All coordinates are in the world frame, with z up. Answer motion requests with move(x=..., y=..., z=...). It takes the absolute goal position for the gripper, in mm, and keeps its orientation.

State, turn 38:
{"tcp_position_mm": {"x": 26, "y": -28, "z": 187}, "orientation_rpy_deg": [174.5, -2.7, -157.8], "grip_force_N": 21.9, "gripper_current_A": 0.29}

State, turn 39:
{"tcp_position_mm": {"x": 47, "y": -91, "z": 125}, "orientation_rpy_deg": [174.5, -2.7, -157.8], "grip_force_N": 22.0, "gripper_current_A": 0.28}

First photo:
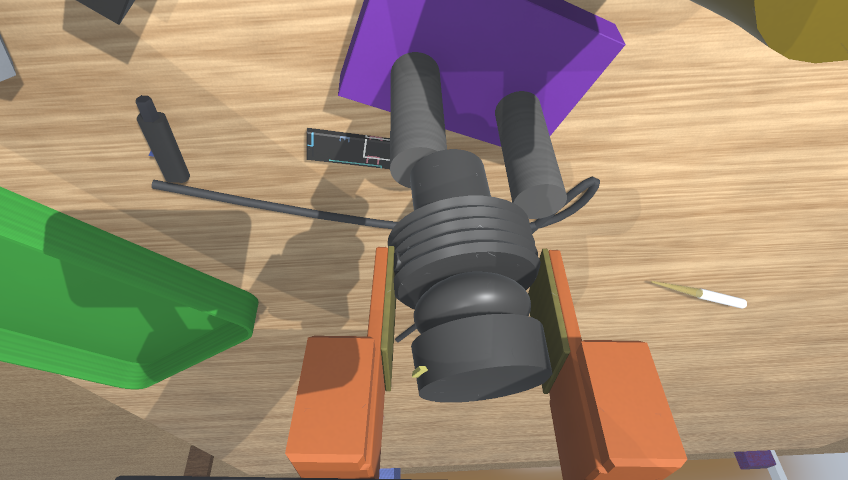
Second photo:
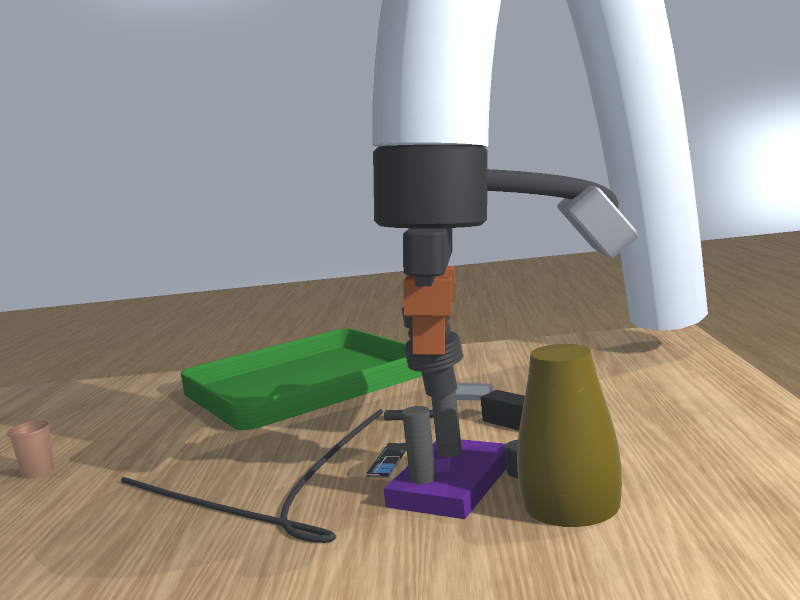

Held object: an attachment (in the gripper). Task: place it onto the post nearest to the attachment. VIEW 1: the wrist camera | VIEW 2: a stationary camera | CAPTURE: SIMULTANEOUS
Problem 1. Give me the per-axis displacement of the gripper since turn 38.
{"x": 21, "y": -63, "z": -62}
